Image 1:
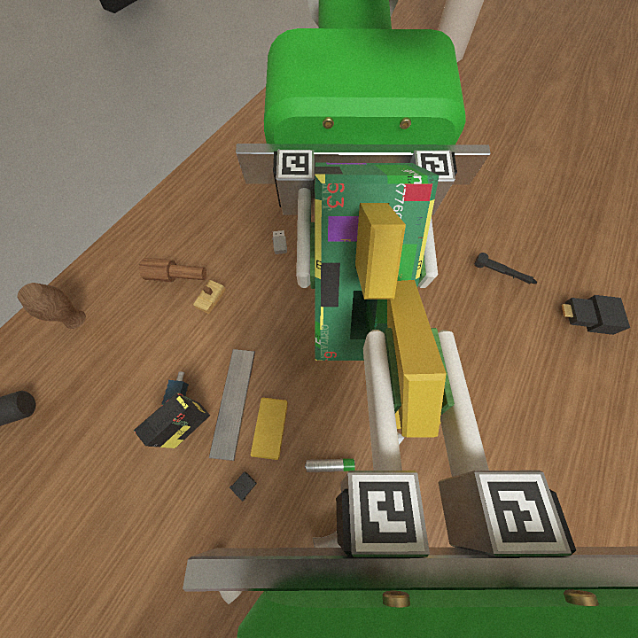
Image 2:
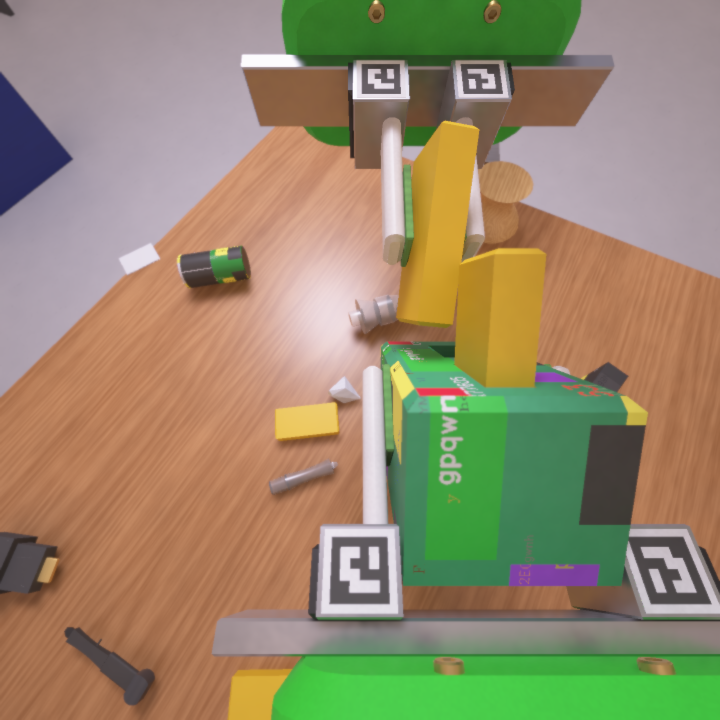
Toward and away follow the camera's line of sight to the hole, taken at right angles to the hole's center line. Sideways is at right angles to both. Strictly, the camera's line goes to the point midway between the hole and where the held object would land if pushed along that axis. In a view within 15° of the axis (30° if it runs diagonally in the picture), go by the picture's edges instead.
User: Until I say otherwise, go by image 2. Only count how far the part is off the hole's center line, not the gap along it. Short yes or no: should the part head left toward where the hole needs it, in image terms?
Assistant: No

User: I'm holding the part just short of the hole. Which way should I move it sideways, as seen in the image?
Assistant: Right.

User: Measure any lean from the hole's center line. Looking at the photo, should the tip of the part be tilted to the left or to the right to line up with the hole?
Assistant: To the right.

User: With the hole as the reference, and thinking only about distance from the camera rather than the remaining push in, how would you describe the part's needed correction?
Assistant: Further from the camera

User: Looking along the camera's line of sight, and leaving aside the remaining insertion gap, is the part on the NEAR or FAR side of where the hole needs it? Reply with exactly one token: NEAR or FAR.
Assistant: NEAR

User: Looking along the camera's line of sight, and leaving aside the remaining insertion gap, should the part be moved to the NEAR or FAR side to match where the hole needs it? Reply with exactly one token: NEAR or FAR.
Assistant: FAR

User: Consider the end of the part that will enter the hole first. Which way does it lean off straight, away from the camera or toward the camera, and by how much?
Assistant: Toward the camera, 3°
